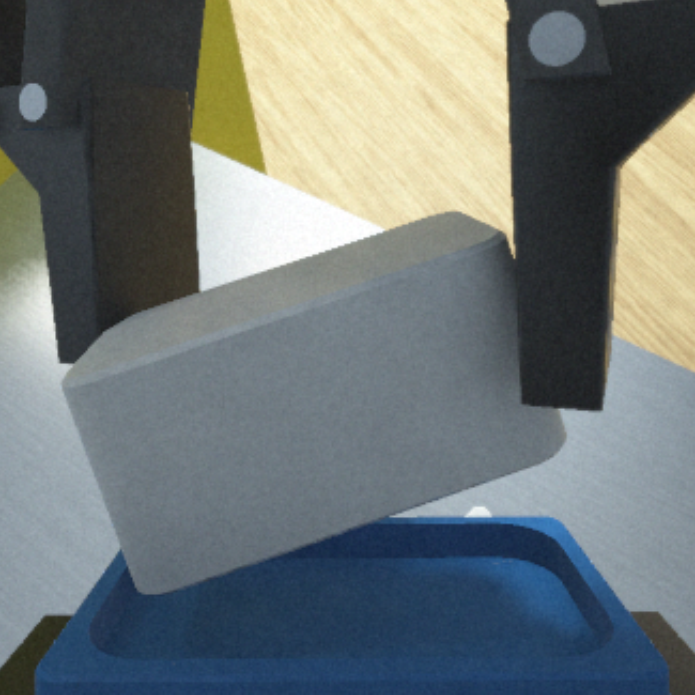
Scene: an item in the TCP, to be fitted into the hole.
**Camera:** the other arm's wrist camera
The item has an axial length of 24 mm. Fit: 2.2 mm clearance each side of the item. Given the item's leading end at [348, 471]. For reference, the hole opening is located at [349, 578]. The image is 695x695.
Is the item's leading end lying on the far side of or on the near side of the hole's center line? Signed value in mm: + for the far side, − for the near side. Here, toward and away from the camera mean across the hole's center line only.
3
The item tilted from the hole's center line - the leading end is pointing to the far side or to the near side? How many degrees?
far side, 10°
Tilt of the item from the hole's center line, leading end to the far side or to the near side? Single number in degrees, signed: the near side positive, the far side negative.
-10
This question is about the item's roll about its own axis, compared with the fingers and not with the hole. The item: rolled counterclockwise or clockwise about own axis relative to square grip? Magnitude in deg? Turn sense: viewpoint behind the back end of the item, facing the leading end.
counterclockwise, 28°
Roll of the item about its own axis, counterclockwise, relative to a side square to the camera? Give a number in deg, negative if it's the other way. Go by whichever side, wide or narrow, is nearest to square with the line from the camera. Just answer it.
-4
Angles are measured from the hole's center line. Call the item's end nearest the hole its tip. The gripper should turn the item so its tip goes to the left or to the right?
So the tip goes to the left.
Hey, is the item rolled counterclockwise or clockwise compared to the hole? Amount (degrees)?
counterclockwise, 3°
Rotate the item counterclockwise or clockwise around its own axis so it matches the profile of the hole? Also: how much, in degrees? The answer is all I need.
clockwise, 3°
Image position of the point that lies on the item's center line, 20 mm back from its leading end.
[295, 313]
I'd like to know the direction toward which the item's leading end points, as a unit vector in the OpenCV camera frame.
[0.31, 0.95, 0.09]
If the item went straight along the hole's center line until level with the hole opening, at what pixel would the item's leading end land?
[349, 567]
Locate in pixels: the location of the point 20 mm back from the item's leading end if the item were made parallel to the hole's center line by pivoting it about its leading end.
[346, 299]
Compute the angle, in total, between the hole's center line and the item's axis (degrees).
20°
